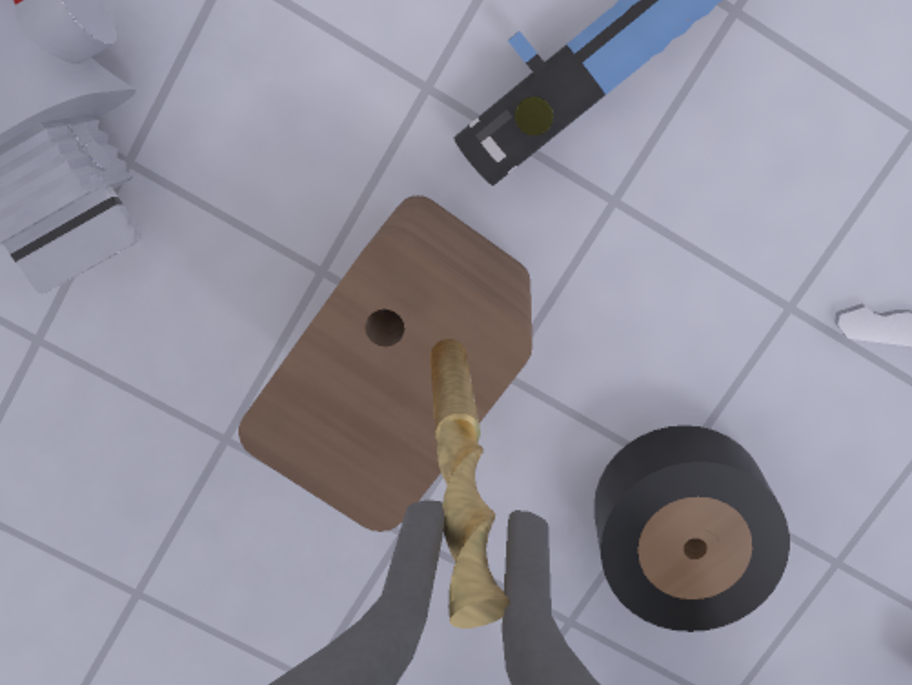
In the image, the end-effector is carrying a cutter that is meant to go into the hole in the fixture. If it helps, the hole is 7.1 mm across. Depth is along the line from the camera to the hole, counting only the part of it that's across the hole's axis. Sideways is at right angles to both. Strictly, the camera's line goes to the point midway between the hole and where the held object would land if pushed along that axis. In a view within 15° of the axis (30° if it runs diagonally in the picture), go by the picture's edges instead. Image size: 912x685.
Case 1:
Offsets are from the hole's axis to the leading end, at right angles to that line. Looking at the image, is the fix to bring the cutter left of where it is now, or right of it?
The fix is to bring it left.

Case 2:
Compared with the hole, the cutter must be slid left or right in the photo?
Left

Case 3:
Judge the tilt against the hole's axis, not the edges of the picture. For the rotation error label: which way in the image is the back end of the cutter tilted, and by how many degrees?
Right, 8°

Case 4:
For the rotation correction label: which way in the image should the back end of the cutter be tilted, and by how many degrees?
Left, 8°
